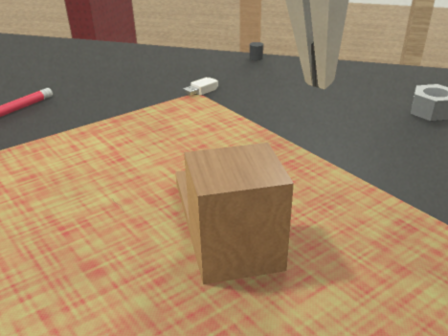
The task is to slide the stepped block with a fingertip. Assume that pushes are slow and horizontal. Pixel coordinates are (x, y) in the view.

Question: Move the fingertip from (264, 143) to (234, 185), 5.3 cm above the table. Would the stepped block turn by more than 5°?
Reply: Yes.
